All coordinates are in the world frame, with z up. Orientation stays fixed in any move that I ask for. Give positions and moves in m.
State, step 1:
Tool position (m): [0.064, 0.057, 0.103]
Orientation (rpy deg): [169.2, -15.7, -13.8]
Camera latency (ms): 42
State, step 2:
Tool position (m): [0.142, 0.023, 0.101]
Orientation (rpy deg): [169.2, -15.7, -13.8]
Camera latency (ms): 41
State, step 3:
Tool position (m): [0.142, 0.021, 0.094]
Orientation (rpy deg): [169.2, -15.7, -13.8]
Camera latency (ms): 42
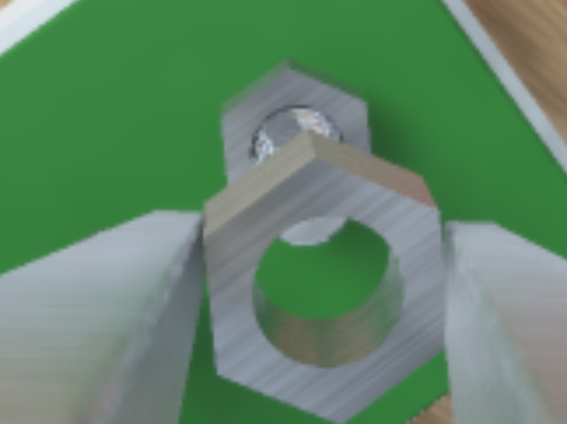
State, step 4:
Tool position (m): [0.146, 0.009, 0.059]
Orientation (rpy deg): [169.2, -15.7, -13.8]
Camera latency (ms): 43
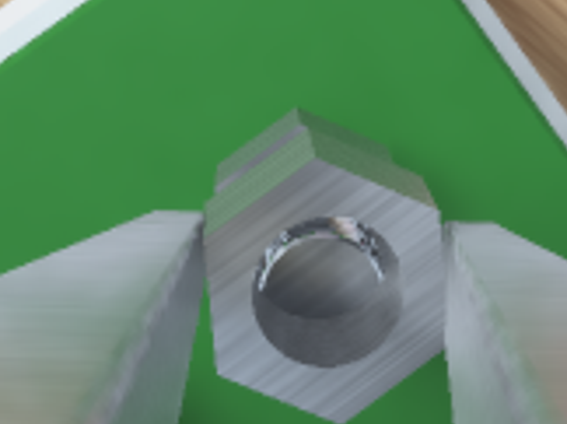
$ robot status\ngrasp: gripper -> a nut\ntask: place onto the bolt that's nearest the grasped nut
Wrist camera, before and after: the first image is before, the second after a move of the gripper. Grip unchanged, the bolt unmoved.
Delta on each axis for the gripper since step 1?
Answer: [0.082, -0.048, -0.044]

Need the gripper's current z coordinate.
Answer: 0.059 m

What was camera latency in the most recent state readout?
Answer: 43 ms
